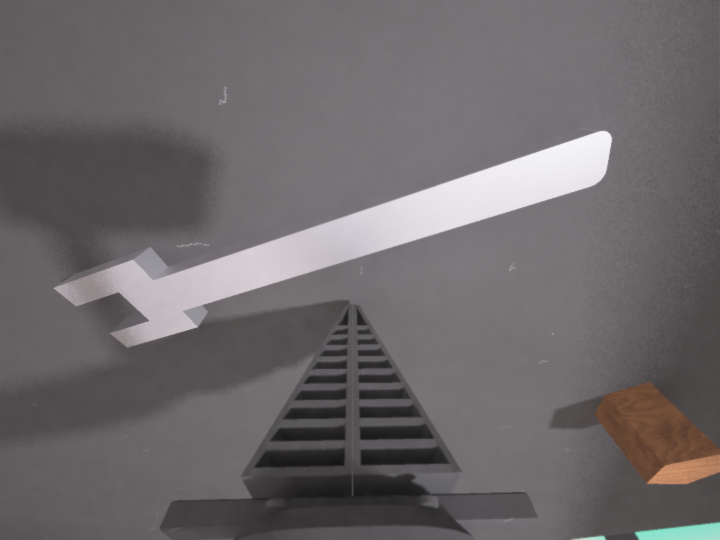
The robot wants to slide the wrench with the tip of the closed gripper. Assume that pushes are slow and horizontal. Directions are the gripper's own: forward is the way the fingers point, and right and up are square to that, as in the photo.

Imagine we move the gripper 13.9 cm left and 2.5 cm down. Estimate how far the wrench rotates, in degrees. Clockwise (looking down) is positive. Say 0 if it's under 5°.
0
